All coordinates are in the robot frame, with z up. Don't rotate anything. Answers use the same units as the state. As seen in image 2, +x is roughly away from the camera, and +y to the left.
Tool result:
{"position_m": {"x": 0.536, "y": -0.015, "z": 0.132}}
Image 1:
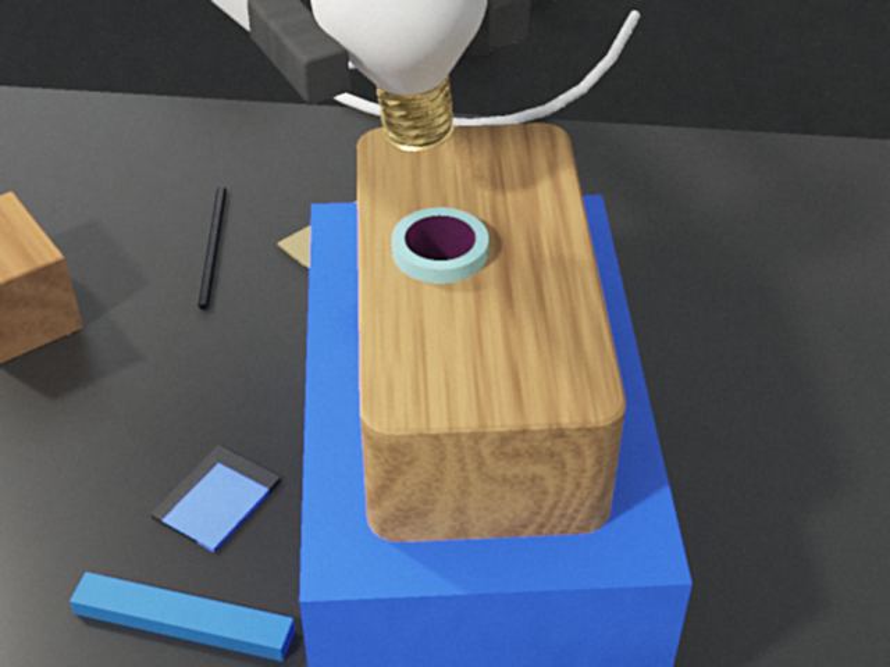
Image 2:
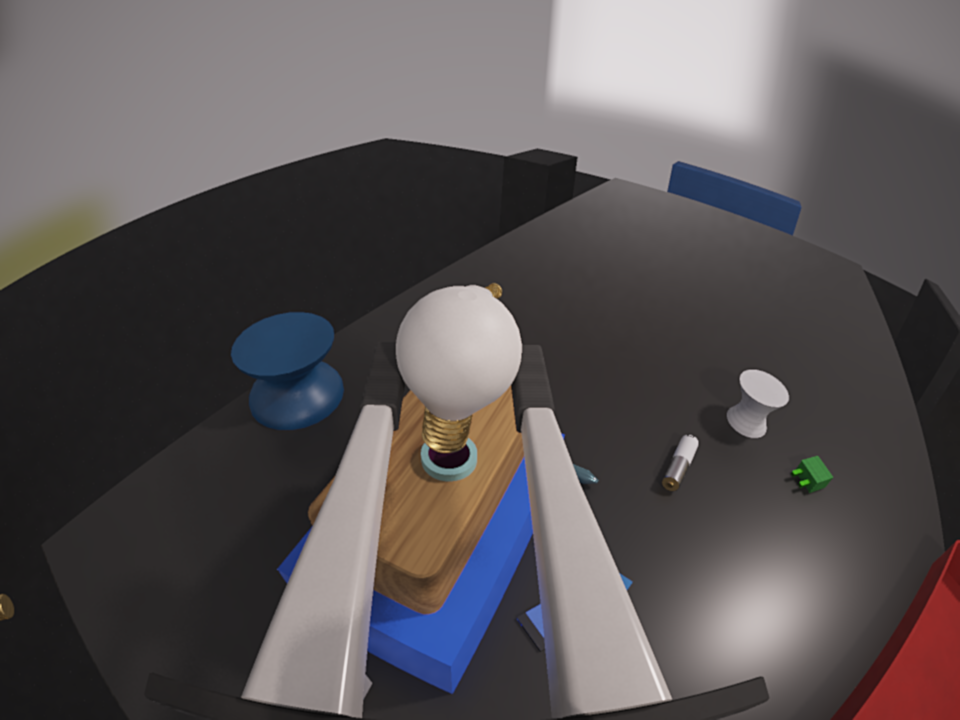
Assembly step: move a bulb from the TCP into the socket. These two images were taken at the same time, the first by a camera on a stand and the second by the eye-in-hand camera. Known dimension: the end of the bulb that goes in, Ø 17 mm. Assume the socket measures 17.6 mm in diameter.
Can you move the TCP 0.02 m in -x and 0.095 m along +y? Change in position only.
{"x": -0.020, "y": 0.095, "z": 0.000}
